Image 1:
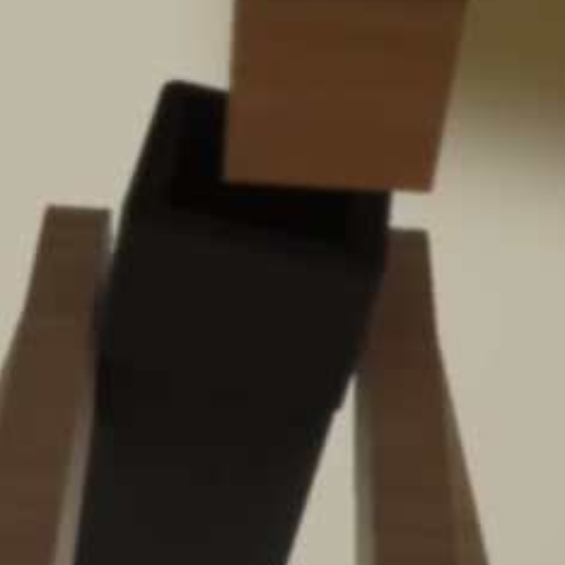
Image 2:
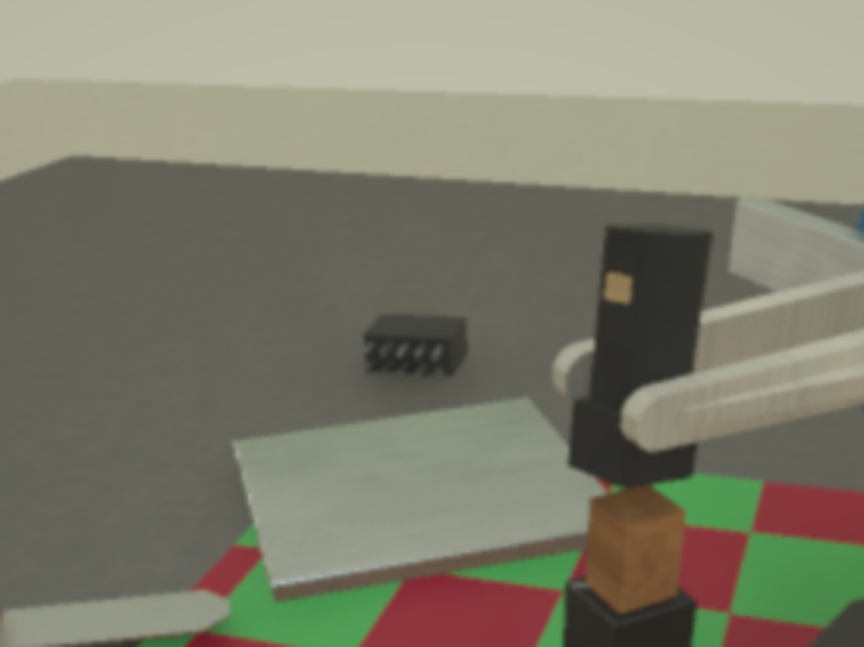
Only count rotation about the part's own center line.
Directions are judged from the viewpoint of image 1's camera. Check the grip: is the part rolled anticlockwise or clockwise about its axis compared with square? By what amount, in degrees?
6 degrees clockwise
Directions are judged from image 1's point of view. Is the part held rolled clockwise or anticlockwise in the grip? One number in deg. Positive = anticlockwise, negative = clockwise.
-6
